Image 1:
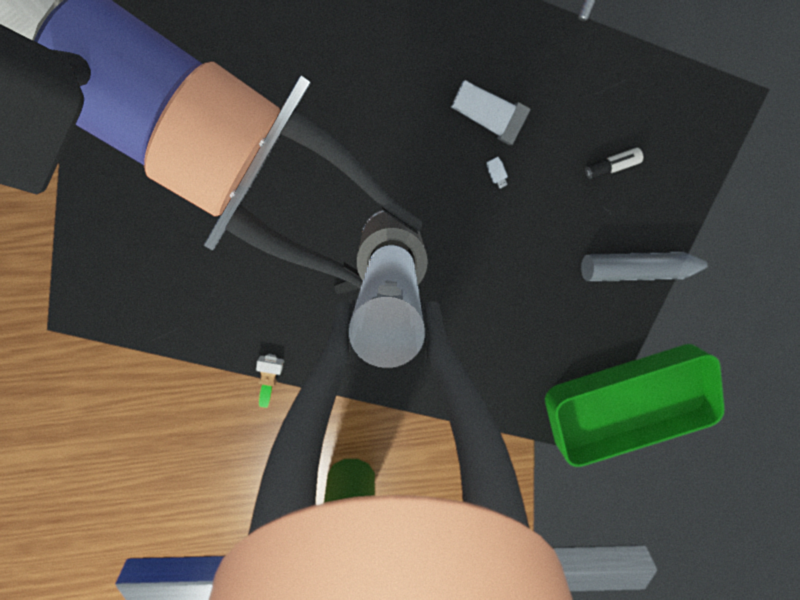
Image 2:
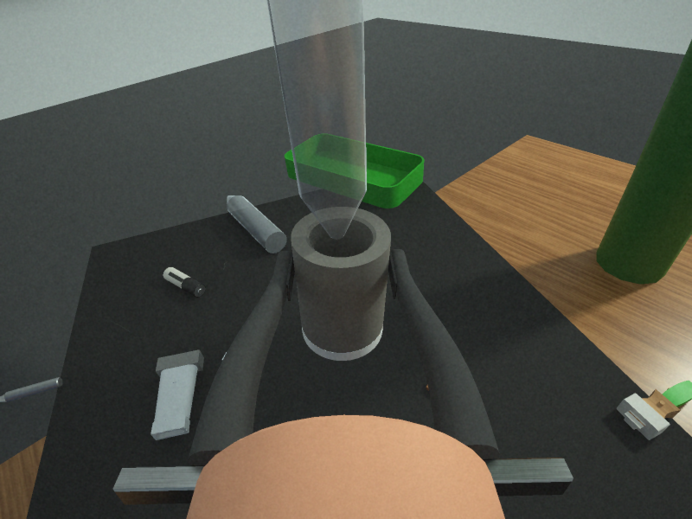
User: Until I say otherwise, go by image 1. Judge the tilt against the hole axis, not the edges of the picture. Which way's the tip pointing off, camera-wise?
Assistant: Away from the camera.
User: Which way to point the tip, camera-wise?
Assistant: Toward the camera.
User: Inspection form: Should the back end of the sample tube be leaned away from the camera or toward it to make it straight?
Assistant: The back end should be leaned 5° away from the camera.
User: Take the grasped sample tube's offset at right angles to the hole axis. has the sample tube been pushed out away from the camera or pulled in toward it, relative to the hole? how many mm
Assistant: pulled in toward the camera, 2.2 mm
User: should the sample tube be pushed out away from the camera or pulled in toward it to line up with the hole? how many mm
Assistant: pushed out away from the camera, 2.2 mm
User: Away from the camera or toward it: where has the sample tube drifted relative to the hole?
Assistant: Toward it
